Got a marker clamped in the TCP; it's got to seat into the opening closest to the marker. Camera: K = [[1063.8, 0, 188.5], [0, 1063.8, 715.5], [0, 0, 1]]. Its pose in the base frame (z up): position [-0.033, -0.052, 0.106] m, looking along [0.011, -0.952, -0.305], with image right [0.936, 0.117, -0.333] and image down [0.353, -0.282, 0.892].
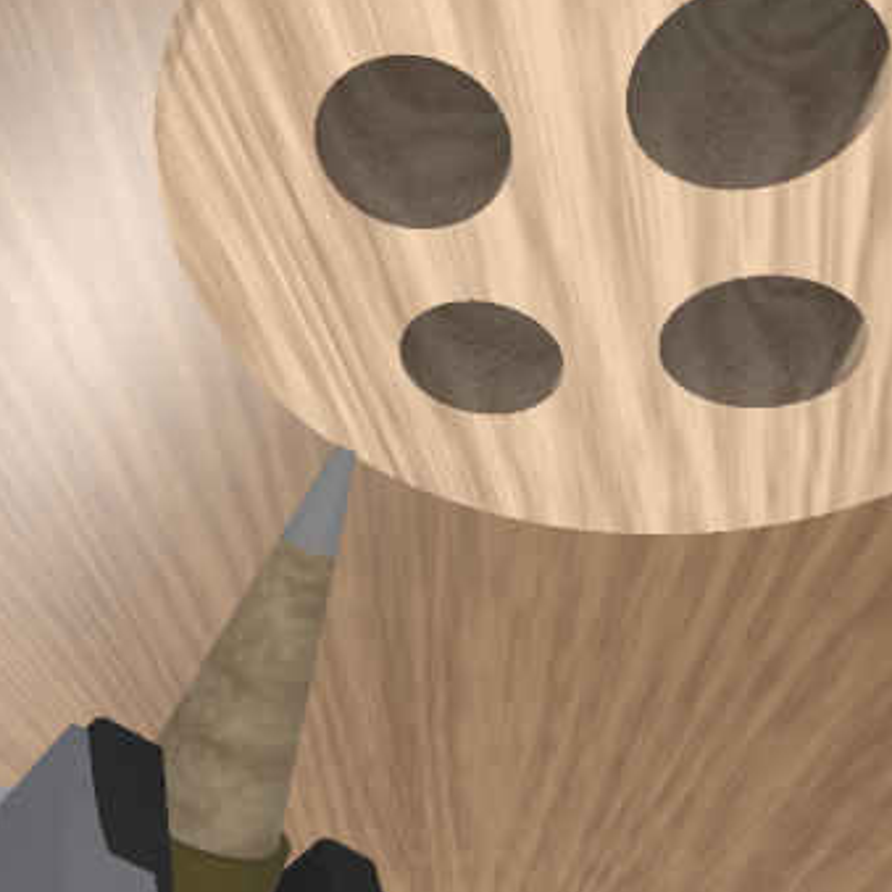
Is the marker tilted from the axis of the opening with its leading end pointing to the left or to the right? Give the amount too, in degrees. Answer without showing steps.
right, 1°
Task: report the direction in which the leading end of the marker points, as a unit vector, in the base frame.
[-0.01, 0.56, -0.83]
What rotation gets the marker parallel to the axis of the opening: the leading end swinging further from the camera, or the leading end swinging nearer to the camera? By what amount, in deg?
further, 34°
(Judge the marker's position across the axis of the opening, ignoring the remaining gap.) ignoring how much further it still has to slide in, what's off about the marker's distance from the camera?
it's too far
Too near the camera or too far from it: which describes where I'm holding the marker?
Too far from it.
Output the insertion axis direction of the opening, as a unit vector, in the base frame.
[0.00, 0.00, -1.00]
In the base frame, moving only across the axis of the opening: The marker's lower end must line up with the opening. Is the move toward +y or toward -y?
+y
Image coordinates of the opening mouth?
[410, 149]
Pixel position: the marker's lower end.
[346, 448]
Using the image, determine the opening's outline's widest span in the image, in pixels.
201 px
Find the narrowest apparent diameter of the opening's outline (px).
170 px
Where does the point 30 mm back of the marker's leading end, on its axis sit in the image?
[206, 805]
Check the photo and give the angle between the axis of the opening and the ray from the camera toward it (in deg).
42°
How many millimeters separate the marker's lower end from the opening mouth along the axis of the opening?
26.8 mm
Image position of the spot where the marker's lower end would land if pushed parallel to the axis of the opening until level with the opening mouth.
[441, 178]
